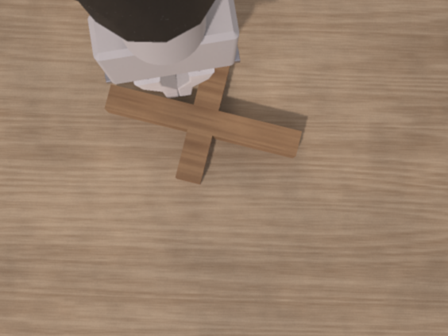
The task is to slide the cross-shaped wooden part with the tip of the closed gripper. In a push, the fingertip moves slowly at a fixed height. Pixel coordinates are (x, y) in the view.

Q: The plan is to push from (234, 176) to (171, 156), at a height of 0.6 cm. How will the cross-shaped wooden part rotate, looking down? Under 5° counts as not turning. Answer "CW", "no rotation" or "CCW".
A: CW

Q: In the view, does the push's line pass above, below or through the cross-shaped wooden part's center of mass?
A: Below it

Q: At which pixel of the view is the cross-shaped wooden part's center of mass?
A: (203, 121)

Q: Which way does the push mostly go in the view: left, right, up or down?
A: left
